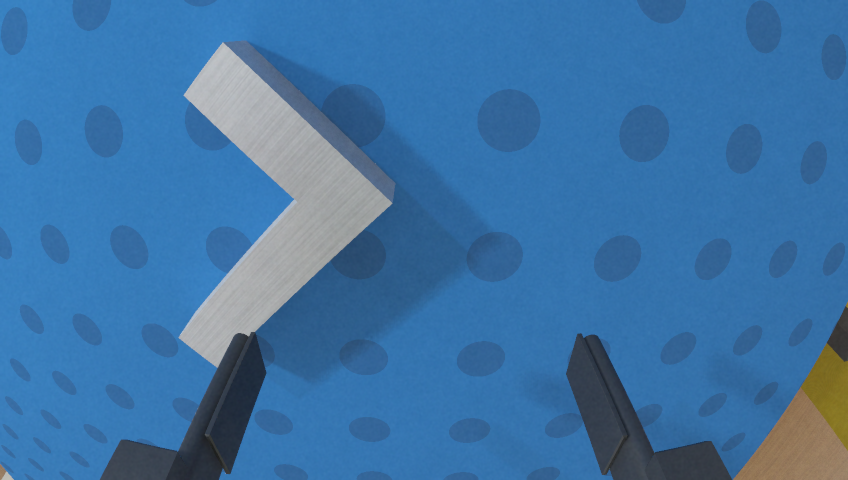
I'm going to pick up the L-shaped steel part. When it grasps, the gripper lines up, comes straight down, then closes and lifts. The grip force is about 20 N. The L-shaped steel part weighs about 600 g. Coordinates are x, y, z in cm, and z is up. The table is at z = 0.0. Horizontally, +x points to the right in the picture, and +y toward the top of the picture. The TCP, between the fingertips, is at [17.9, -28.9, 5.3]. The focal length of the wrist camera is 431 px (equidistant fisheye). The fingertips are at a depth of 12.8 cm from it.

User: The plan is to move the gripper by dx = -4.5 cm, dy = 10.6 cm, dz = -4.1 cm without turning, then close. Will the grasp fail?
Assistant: Yes

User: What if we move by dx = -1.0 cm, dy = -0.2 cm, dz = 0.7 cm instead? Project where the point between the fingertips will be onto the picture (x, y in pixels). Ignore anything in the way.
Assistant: [382, 377]

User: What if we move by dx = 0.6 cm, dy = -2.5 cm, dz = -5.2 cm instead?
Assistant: [431, 319]
